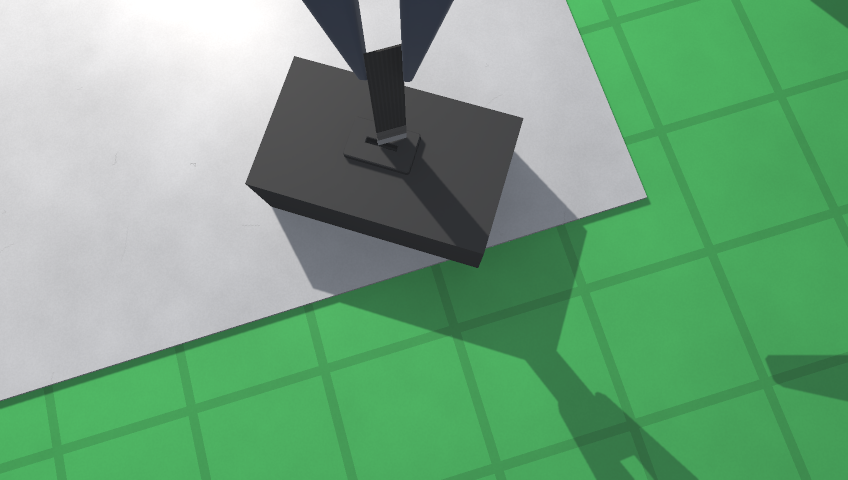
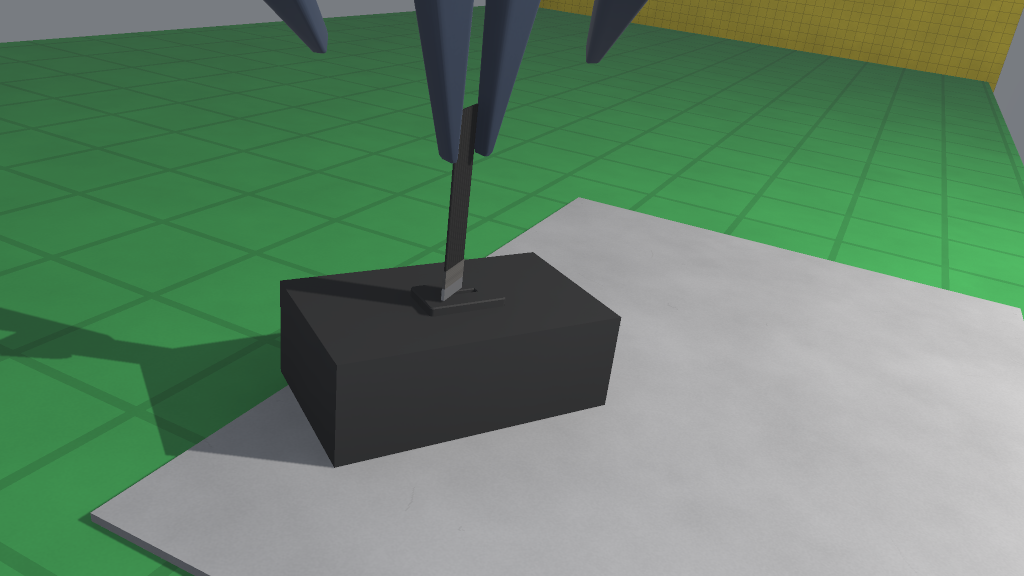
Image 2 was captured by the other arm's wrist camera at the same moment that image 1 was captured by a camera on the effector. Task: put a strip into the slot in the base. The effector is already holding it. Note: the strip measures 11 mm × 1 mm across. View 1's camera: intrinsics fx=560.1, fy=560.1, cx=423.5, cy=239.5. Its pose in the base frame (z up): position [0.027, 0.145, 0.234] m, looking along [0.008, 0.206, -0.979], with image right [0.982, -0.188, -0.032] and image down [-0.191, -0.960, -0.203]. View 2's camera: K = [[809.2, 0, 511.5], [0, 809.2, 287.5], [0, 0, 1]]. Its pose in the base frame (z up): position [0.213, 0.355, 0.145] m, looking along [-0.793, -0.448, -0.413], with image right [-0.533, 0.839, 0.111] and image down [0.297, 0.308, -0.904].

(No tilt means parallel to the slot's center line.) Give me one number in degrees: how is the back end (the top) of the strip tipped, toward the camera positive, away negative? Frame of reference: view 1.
-1.8°
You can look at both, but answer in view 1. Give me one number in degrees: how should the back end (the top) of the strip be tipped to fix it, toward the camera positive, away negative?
+1.8°
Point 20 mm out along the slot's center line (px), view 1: (375, 122)
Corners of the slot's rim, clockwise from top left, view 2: (439, 293), (473, 288), (476, 291), (442, 295)
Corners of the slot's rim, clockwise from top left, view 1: (367, 137), (397, 145), (396, 150), (365, 142)
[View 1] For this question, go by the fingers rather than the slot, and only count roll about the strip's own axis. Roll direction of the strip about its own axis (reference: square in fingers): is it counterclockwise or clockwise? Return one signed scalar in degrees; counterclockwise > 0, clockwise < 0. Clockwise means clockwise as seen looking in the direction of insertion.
19.1
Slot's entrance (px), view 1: (381, 143)
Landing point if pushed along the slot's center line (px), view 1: (392, 141)
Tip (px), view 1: (392, 140)
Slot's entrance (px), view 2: (458, 292)
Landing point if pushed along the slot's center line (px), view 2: (451, 296)
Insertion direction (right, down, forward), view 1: [0.03, 0.20, 0.98]
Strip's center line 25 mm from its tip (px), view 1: (388, 108)
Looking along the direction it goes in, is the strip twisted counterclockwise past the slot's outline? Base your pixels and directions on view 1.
Yes.
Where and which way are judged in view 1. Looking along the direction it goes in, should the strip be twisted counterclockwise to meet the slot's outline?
No.
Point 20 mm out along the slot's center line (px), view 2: (463, 233)
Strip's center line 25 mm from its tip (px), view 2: (458, 220)
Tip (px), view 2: (451, 293)
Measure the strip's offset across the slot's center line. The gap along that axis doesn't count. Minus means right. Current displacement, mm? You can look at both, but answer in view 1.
-4.2 mm
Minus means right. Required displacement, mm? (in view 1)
4.2 mm
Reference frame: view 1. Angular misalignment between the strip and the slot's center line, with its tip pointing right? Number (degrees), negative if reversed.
-3.1
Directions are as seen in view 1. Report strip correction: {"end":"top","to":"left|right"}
{"end":"top","to":"left"}
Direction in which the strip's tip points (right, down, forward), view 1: [-0.01, 0.25, 0.97]
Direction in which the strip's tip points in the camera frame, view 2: [-0.11, 0.88, 0.47]
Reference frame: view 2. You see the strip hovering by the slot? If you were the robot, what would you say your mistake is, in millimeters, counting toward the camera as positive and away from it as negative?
+3.6 mm
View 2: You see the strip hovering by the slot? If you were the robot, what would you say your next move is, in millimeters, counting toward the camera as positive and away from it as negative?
-3.6 mm
